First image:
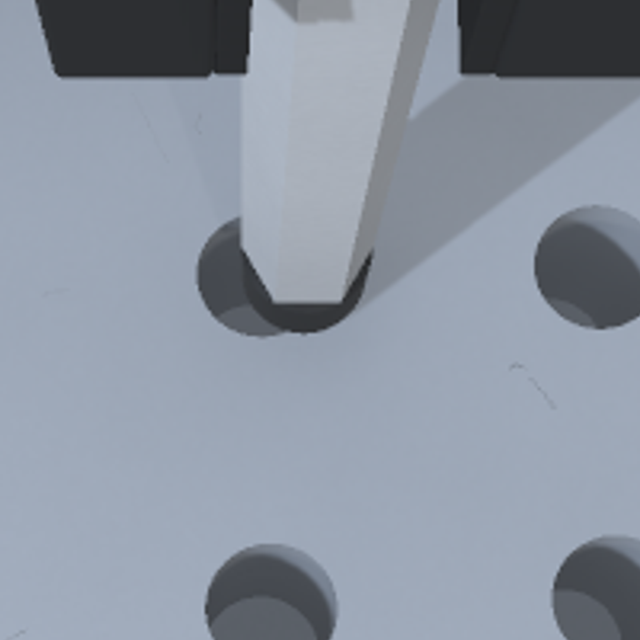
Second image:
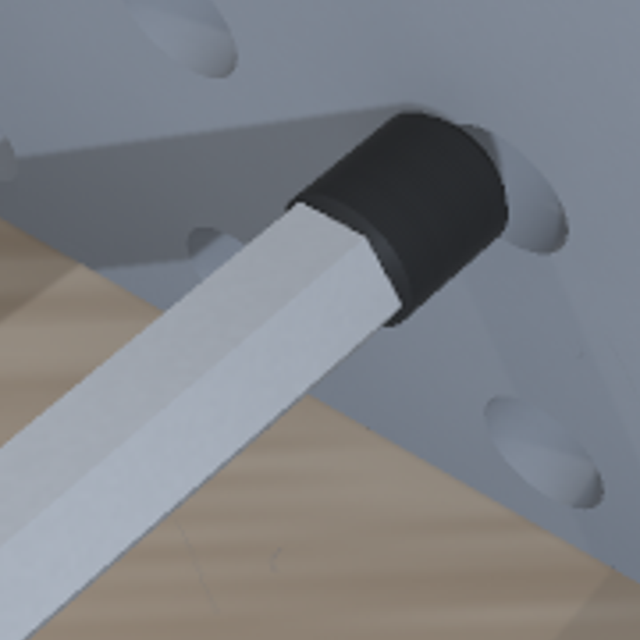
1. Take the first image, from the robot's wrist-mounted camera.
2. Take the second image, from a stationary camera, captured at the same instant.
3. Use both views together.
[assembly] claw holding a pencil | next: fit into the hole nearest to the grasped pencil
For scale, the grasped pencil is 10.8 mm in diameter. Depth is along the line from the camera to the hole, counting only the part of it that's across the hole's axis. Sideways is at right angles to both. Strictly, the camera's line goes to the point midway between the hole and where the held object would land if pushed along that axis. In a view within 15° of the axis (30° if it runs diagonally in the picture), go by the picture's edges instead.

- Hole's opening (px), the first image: (261, 274)
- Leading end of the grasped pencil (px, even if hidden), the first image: (303, 274)
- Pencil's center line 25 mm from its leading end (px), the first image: (312, 209)
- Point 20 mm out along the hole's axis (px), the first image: (268, 200)
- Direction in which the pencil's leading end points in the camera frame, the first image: [0.02, 0.09, 1.00]
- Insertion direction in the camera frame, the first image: [0.00, 0.19, 0.98]
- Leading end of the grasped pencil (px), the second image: (454, 169)
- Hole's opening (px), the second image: (502, 189)
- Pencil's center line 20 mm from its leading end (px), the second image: (251, 342)
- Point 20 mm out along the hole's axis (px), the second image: (300, 380)
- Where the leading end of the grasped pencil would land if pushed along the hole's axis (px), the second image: (459, 164)
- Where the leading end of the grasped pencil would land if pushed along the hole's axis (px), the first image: (303, 276)
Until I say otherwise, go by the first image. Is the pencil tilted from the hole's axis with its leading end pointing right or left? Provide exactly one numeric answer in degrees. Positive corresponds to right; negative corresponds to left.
1
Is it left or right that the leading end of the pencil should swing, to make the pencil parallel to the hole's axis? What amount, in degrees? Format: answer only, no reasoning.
1 degree left
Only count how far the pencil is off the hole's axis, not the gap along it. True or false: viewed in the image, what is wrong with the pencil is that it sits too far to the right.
True
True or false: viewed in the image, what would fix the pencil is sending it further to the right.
False
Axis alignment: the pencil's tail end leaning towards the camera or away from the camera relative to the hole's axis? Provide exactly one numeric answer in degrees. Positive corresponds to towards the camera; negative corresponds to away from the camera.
6
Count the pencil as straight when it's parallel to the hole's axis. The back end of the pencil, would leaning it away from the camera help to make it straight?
Yes
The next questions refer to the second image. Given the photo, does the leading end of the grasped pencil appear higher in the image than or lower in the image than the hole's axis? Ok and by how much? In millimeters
3.2 mm higher
